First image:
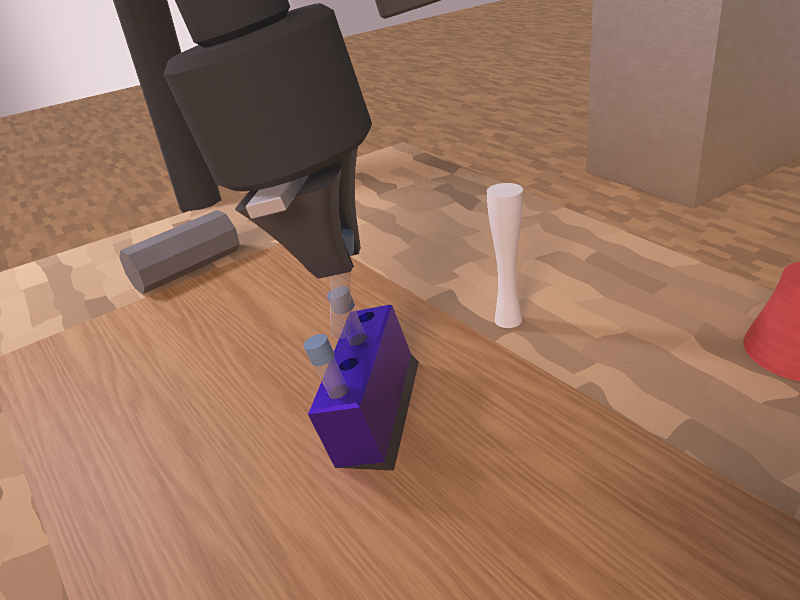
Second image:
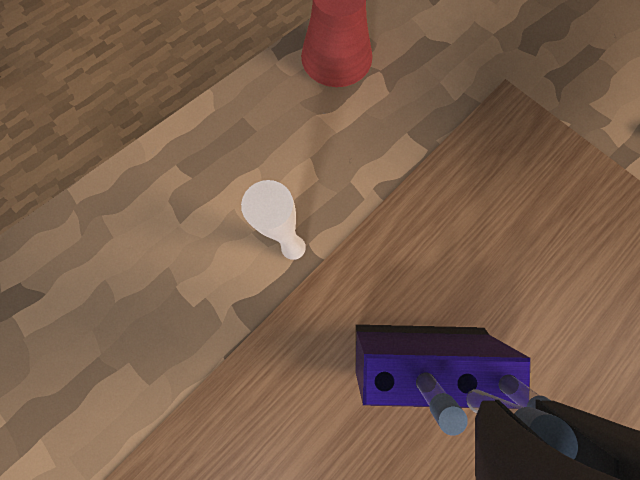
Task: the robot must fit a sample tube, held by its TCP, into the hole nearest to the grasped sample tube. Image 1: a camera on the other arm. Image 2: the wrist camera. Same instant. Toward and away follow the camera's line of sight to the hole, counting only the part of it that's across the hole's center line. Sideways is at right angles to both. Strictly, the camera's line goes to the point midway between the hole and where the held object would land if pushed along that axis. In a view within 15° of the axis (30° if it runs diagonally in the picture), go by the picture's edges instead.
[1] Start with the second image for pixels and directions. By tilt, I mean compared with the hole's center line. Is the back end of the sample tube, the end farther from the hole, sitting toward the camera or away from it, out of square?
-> Toward the camera
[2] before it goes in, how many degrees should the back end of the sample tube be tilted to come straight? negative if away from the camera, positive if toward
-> -20.1°
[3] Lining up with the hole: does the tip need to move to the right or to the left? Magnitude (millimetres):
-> right, 2.5 mm
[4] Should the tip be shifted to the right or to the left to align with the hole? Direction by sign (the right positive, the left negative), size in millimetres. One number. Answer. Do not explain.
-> 2.5
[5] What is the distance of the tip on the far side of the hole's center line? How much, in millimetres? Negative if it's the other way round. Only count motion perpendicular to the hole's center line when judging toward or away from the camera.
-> -2.8
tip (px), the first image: (339, 334)
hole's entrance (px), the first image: (348, 364)
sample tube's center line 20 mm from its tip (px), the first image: (340, 299)
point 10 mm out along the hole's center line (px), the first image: (341, 349)
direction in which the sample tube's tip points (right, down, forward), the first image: [-0.06, 0.90, 0.43]
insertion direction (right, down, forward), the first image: [0.31, 0.82, 0.48]
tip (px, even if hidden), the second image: (477, 401)
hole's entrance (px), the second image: (467, 383)
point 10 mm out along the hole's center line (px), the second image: (477, 394)
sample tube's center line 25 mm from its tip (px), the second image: (501, 413)
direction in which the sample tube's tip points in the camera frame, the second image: [0.13, 0.34, 0.93]
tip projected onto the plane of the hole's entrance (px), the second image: (460, 383)
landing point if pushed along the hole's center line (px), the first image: (350, 359)
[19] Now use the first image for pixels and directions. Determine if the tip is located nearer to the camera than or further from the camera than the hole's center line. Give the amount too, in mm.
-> further, 3.3 mm
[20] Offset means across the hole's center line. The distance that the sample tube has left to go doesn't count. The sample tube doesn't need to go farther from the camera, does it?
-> No, it doesn't.
